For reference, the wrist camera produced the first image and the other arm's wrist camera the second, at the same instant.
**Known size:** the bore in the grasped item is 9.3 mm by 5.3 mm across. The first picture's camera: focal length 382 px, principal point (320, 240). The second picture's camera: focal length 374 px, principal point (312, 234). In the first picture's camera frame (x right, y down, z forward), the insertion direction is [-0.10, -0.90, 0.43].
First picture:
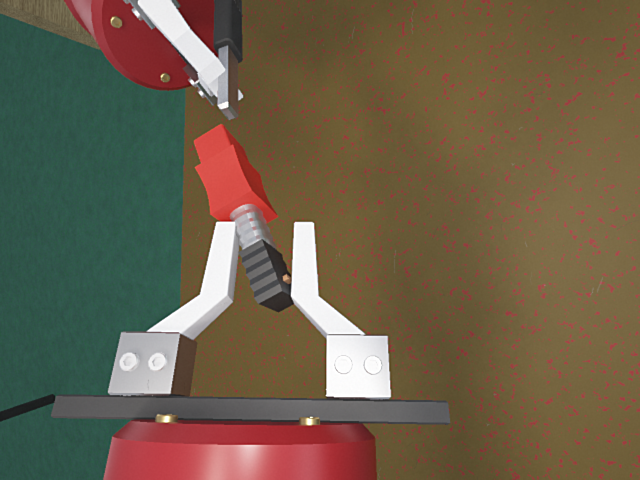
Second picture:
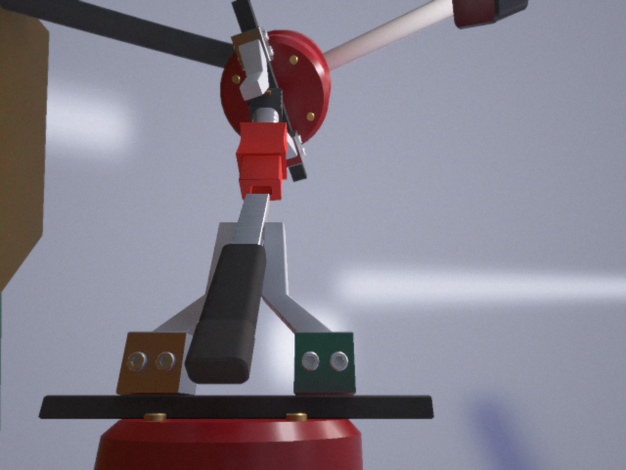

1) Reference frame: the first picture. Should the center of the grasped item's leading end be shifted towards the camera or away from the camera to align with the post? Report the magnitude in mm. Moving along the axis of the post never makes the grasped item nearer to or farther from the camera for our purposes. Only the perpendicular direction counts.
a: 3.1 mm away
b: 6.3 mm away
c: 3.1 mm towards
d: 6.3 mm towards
c
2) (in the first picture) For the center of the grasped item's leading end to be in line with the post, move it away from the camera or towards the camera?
towards
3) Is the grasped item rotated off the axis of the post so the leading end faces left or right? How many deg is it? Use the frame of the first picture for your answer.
16° left
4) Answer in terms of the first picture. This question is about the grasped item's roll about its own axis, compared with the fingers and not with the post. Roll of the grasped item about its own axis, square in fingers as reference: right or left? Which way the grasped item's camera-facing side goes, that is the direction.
left
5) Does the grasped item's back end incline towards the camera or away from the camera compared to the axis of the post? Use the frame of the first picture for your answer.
towards
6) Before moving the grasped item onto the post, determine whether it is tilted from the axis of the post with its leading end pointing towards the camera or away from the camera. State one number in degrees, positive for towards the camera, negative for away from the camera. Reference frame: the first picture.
-7
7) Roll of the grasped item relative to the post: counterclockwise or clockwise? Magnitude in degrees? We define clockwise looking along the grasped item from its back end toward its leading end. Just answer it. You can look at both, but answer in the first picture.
1° counterclockwise
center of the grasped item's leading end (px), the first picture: (219, 144)
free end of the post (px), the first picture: (228, 113)
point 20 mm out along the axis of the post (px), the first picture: (228, 153)
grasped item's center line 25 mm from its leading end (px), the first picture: (237, 192)
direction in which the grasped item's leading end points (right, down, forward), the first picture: [-0.39, -0.81, 0.45]
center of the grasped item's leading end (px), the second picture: (260, 190)
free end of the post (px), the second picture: (258, 197)
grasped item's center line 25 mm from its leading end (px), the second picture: (263, 151)
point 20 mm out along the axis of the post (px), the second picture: (263, 174)
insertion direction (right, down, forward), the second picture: [0.00, 0.58, -0.81]
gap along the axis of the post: 13.6 mm
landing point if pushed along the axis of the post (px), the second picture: (256, 207)
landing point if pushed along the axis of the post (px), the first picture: (219, 118)
